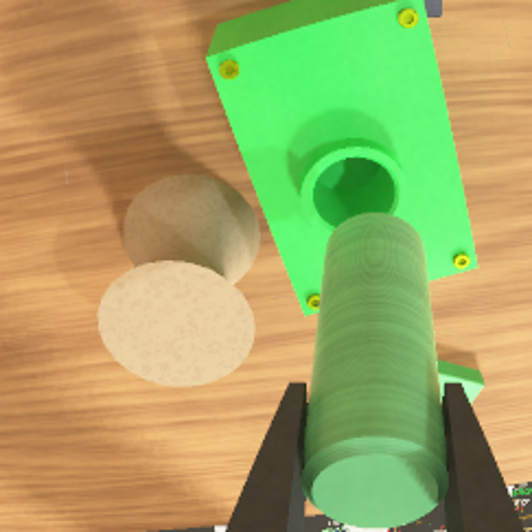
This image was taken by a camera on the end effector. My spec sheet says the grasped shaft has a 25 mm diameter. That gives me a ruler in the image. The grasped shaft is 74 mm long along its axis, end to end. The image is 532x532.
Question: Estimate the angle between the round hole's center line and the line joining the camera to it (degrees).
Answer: 28 degrees
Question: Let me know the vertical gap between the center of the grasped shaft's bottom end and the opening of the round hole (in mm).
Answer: 41 mm
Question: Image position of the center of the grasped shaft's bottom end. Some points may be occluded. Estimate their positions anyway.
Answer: (375, 251)
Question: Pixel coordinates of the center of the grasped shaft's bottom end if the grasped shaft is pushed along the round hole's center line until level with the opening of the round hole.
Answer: (356, 179)
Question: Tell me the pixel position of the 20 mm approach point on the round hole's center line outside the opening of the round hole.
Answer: (362, 229)
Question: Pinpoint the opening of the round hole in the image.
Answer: (354, 196)
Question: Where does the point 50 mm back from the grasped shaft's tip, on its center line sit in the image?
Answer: (375, 393)
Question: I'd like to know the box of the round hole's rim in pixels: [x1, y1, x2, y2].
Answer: [313, 158, 395, 232]
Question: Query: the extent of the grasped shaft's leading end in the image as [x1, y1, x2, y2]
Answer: [333, 215, 416, 285]
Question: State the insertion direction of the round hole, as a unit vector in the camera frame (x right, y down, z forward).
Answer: [-0.14, -0.58, 0.80]
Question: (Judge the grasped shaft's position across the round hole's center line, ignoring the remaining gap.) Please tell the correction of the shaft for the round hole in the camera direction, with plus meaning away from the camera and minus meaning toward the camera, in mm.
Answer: +5 mm
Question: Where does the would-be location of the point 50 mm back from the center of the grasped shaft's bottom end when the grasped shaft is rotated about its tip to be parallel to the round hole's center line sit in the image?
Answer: (410, 391)
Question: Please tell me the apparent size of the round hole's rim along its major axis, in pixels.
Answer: 83 px
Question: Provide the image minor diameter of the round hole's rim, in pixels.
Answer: 73 px
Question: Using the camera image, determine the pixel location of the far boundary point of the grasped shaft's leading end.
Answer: (383, 285)
